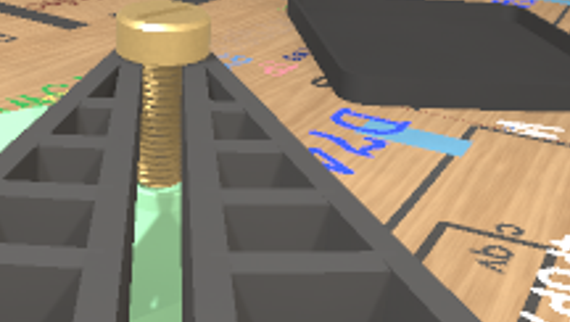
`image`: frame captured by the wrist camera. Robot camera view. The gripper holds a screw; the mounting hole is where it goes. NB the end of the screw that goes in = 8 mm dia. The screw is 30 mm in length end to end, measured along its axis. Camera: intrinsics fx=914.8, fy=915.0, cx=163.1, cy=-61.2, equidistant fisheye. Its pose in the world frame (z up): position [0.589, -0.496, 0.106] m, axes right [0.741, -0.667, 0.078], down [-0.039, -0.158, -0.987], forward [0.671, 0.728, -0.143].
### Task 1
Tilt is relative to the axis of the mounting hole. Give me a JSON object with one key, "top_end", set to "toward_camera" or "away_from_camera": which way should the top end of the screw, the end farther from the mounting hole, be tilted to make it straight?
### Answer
{"top_end": "away_from_camera"}
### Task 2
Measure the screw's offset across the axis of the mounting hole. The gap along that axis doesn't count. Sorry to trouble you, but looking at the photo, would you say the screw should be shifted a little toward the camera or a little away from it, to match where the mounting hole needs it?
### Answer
away
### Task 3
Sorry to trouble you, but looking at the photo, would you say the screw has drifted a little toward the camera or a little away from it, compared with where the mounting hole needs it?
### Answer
toward
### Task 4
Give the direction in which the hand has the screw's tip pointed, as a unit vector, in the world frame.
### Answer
[0.08, 0.02, -1.00]
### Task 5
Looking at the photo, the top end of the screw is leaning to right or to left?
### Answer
left
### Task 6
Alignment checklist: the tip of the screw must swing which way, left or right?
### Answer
left
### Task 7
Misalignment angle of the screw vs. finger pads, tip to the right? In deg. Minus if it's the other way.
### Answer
0
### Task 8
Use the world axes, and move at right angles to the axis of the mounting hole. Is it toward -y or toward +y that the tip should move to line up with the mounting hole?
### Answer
+y
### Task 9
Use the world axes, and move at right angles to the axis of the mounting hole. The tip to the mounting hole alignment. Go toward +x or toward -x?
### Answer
+x
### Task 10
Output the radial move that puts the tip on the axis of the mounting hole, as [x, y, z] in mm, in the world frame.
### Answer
[10.8, 11.1, 0.0]
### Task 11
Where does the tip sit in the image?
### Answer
[158, 178]
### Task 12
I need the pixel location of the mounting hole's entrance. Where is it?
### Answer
[159, 182]
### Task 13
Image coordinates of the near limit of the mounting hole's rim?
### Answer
[158, 192]
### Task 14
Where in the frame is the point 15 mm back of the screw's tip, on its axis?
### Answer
[161, 96]
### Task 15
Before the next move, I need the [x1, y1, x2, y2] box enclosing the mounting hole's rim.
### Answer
[136, 173, 183, 192]
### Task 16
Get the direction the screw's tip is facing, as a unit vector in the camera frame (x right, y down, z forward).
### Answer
[-0.03, 0.98, 0.21]
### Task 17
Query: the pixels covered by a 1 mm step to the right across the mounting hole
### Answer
5.3
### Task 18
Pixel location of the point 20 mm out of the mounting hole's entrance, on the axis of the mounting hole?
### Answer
[168, 81]
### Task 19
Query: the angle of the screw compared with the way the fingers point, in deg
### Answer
92 degrees
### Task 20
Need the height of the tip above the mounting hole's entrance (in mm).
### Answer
7.5 mm
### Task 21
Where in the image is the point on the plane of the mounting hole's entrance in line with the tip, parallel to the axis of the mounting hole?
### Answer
[155, 217]
